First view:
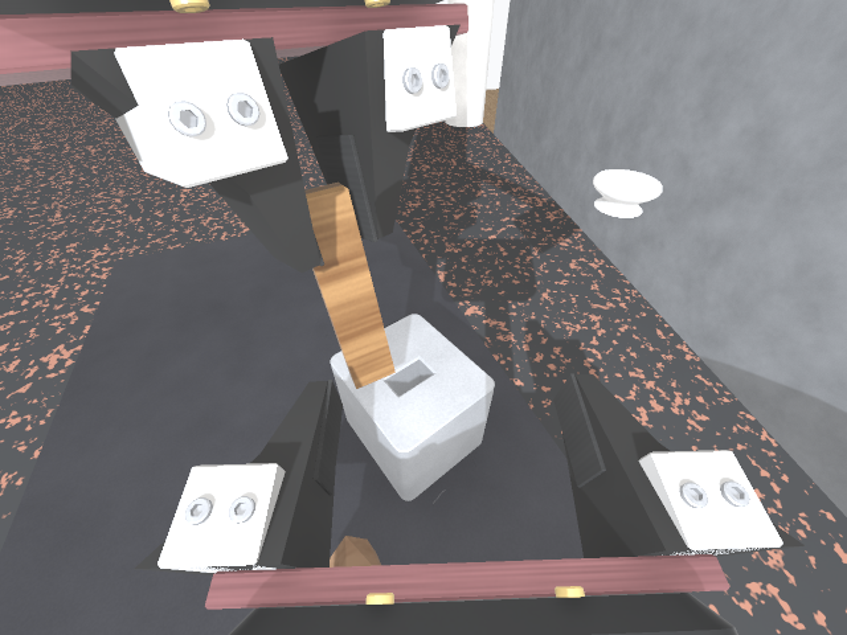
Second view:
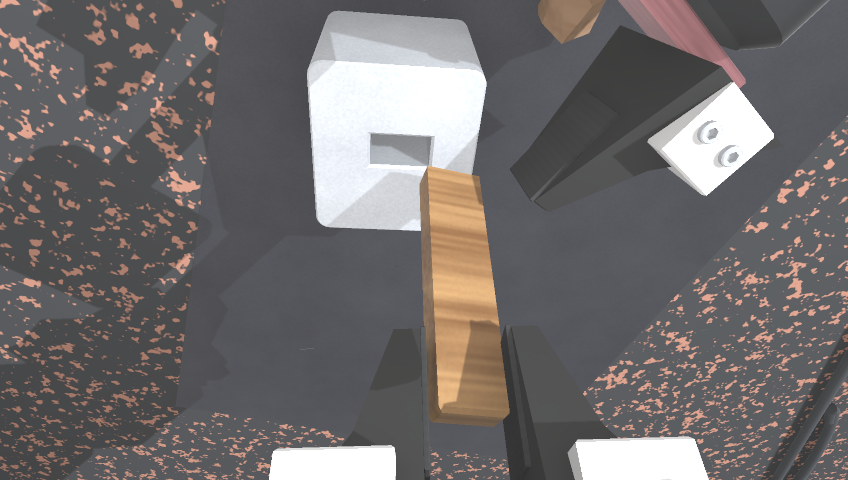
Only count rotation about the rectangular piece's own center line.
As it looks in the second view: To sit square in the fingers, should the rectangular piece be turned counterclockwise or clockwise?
Counterclockwise
